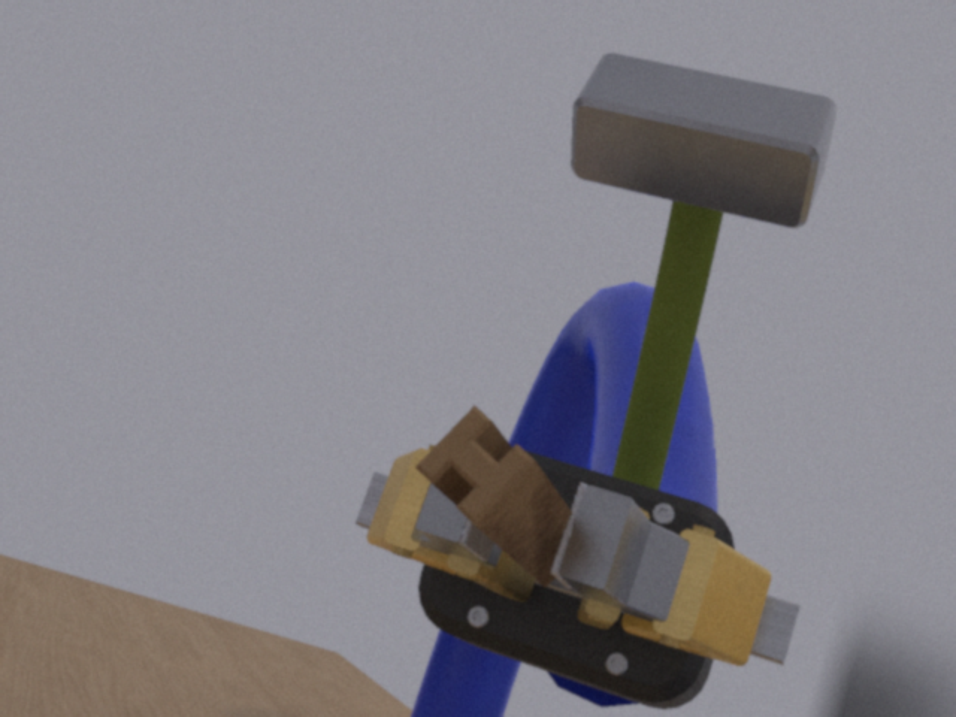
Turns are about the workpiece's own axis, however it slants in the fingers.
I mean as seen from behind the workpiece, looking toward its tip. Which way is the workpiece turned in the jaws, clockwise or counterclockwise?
counterclockwise
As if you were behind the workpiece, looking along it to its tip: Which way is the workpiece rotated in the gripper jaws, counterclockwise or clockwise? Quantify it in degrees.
counterclockwise, 25 degrees
